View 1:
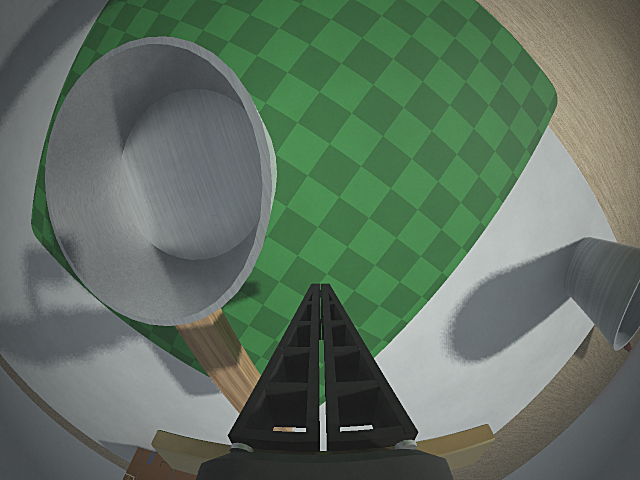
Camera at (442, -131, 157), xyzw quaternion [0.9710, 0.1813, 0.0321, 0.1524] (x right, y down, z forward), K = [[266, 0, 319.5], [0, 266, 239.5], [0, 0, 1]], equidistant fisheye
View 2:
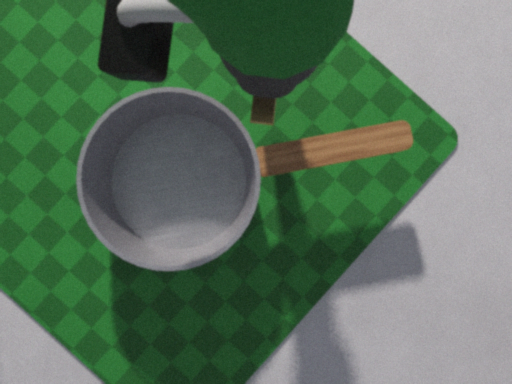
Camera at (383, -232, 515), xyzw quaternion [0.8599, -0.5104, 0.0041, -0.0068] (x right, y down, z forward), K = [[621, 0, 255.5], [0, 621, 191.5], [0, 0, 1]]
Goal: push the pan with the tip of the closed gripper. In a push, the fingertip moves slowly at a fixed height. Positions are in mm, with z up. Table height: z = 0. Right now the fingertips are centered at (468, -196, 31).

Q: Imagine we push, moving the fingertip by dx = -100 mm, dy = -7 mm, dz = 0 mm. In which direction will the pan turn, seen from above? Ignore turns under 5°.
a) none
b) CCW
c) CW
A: c

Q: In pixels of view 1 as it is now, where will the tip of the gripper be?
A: (153, 238)

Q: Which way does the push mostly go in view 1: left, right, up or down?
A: left

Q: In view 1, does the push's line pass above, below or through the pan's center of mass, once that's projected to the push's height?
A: Below it

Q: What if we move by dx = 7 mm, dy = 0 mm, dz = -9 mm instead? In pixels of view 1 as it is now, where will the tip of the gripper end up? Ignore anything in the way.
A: (330, 287)

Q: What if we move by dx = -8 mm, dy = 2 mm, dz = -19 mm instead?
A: (308, 268)

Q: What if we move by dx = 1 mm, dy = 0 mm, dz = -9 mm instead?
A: (322, 284)

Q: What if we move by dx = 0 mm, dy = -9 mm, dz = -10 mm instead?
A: (315, 294)

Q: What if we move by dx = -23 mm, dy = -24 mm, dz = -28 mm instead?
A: (274, 288)

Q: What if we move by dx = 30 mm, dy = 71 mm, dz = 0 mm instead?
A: (427, 189)
